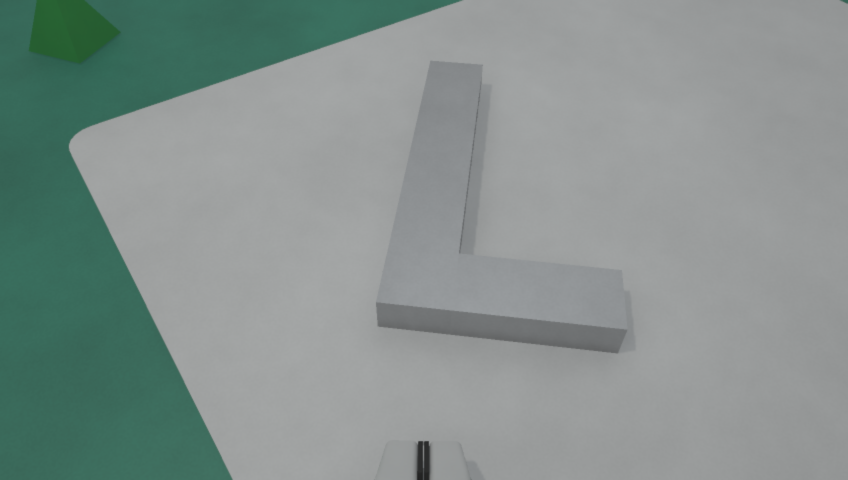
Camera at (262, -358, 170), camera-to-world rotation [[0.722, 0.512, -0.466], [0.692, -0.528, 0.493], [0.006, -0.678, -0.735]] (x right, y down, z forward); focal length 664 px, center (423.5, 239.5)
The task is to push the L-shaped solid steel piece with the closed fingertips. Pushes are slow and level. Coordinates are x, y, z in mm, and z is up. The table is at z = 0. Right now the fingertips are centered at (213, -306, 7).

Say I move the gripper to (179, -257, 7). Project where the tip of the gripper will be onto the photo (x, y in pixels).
(451, 286)

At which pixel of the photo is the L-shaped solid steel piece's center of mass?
(462, 206)

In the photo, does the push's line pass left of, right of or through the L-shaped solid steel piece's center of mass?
Through it

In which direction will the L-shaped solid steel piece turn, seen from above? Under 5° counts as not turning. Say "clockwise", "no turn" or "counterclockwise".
no turn

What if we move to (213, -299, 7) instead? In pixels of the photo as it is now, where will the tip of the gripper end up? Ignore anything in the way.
(441, 449)

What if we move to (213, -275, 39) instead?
(511, 324)

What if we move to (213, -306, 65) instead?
(425, 338)

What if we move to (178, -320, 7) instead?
(291, 415)

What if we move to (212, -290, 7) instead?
(462, 424)
